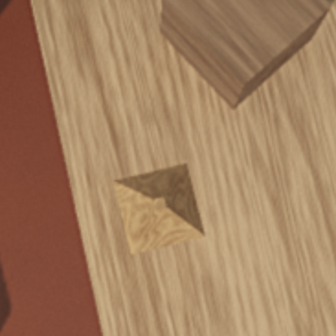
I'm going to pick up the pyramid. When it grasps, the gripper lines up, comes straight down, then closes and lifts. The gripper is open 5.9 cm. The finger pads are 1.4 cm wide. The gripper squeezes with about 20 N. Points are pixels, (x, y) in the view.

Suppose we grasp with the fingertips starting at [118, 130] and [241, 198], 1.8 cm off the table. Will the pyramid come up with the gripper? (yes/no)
no
